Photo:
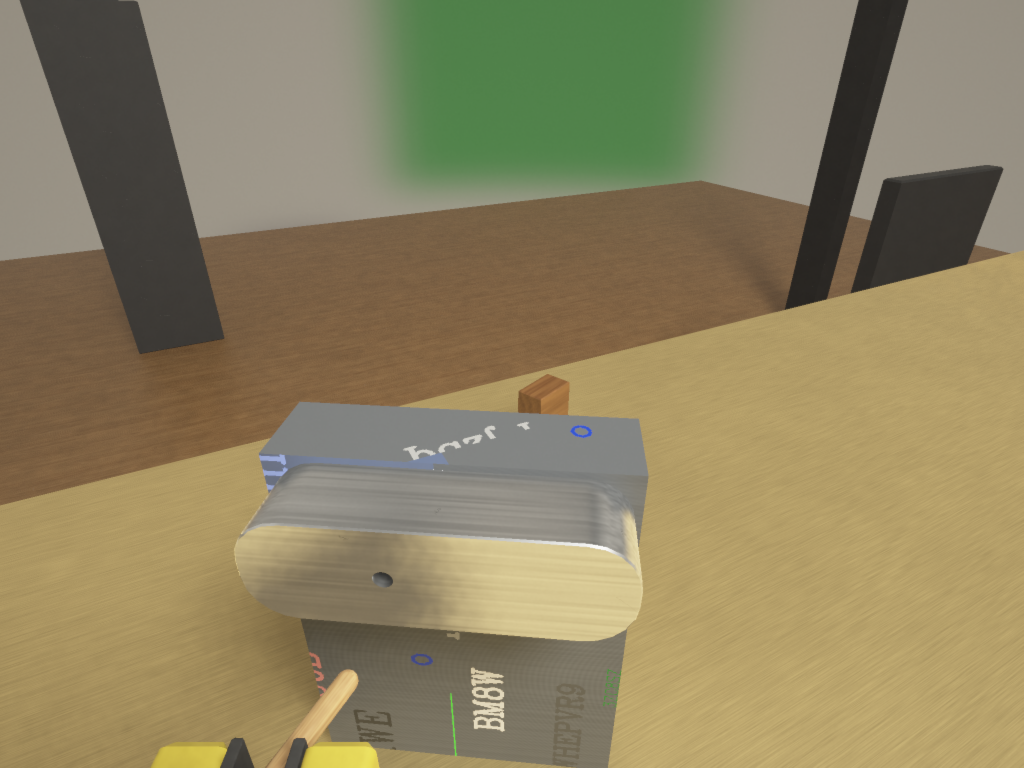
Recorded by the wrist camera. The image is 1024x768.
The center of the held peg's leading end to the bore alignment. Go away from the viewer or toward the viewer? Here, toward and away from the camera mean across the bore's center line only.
Toward
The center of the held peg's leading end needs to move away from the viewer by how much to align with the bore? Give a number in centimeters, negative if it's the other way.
-0.29
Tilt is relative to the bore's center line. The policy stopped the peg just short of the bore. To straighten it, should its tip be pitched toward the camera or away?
Its tip should be pitched away from the camera.
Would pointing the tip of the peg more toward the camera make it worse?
Yes
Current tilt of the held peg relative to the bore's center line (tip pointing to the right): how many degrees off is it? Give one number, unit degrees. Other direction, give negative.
+18
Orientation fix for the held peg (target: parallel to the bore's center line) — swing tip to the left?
Yes
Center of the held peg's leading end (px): (353,672)
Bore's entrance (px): (382,579)
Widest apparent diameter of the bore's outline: 21 px
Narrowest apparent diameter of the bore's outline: 14 px
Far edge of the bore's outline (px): (380,586)
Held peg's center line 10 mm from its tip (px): (318,718)
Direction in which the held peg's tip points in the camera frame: [0.42, -0.45, 0.79]
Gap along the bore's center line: 2.06 cm
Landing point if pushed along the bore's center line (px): (383,589)
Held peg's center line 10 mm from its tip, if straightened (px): (335,723)
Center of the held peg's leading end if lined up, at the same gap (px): (352,662)
